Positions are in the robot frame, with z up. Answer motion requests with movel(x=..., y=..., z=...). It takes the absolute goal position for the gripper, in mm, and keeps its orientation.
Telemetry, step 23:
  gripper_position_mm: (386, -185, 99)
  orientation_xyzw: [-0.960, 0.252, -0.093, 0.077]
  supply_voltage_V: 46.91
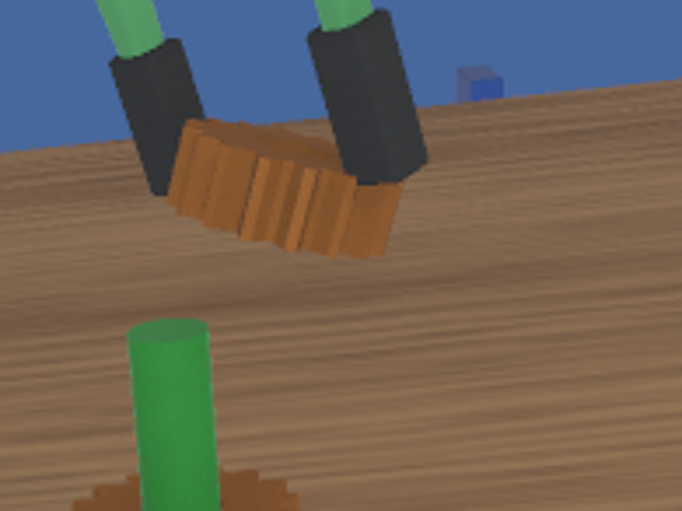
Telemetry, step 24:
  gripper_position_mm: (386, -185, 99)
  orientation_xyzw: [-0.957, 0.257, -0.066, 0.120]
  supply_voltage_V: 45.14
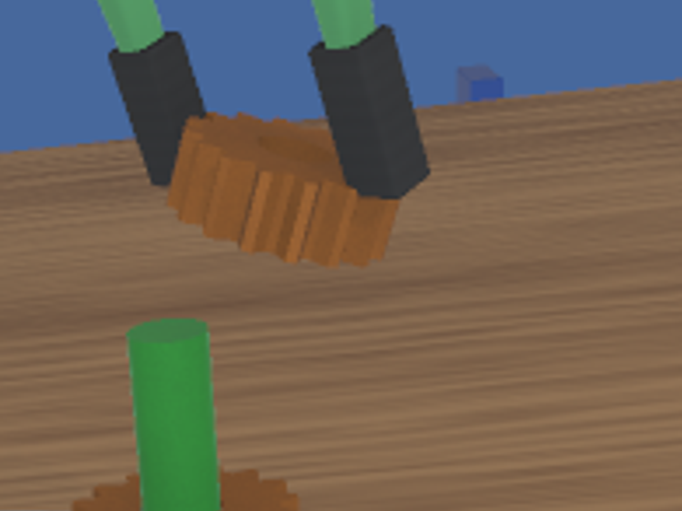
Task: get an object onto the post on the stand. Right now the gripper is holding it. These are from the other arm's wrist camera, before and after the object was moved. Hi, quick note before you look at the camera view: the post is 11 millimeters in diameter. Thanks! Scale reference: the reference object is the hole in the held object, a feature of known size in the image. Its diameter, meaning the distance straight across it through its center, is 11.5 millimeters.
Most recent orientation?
[-0.957, 0.257, -0.066, 0.120]
